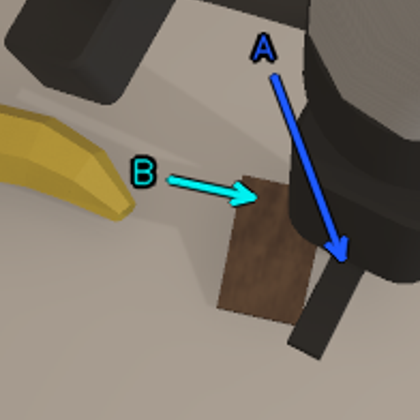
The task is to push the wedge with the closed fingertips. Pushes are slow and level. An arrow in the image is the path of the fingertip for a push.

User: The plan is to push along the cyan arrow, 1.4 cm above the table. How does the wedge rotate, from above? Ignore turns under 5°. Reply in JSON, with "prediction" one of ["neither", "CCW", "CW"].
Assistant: {"prediction": "CW"}
